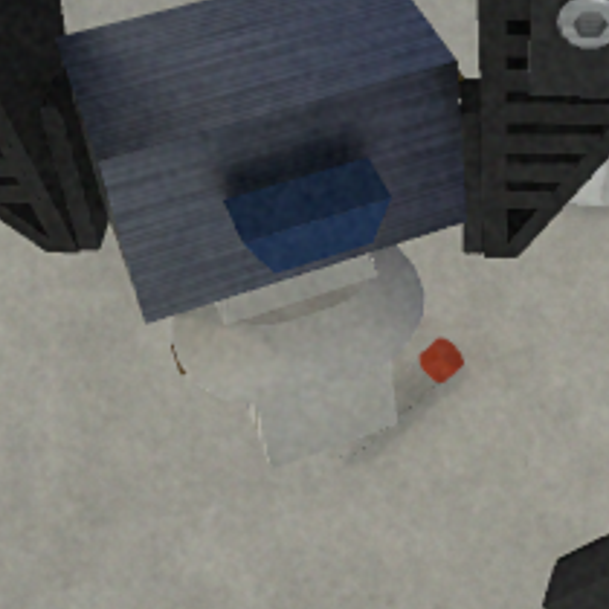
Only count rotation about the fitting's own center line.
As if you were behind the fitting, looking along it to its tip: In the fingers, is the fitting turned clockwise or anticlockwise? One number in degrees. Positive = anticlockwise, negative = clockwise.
25.2
